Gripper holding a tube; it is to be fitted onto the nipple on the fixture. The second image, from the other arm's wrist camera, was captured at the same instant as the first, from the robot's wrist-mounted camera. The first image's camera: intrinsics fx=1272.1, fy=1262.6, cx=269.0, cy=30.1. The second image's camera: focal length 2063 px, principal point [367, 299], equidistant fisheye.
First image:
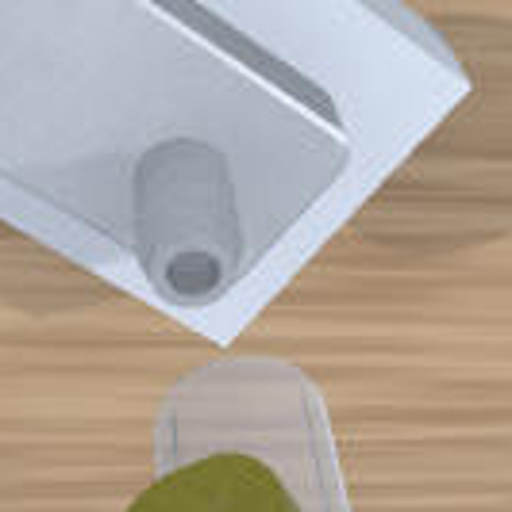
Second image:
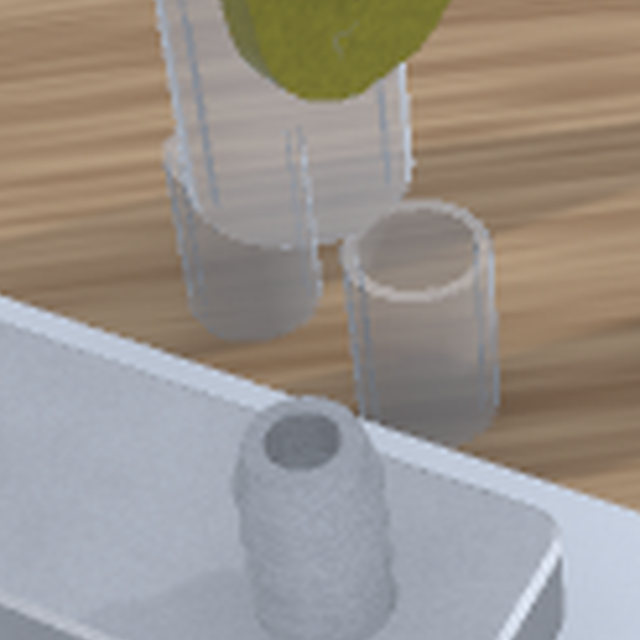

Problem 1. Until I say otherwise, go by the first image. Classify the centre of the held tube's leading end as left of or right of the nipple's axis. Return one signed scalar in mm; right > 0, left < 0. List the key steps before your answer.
Leading end at [240, 420], nipple at [193, 273]
Gap along the axis ≈ 28.1 mm
Pushed straight on, it lands at [216, 260]
Its miss has a component of 24.9 px right
Scale that way ≈ 8.2 px/mm
Offset = 24.9 / 8.2 = 3.0 mm
Answer: 3.0
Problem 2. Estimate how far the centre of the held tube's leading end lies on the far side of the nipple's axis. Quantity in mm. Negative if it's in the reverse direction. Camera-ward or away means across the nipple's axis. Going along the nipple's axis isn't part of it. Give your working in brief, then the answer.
The first image: leading end at [240, 420], nipple at [193, 273]
The second image: leading end at [300, 174], nipple at [302, 441]
Let g be the gap along the axis, d the offset away from the first image's camera, and s the offset to the right in the first image
s ≈ 3.0 mm
In the first image it looks 15.4 mm out along the axis: 0.59 g + 0.81 d - 0.01 s = 15.4
In the second image it looks 20.4 mm out along the axis: 0.68 g - 0.73 d + 0.12 s = 20.4
Solving: g = 28.0 mm, d = -1.4 mm
Answer: -1.4
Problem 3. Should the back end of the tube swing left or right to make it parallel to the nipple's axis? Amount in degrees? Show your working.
Leading end at [240, 420]
10 mm back along its center line: [251, 493]
If it were straight, that would be at [251, 493]
The difference has a component of 0.0 px right
At about 10.52 px/mm, that's 0.0 / 10.52 = 0.0 mm
Its back end leans asin(0.0 / 10) = 0° that way
Answer: 0 degrees
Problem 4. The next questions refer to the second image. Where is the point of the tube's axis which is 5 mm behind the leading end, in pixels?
[293, 124]
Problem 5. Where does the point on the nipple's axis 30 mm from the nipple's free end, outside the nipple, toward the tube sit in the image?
[263, 176]
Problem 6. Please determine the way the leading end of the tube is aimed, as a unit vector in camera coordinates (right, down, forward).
[0.08, 0.72, 0.69]
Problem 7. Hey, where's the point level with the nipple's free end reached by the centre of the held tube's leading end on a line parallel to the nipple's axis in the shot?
[331, 421]
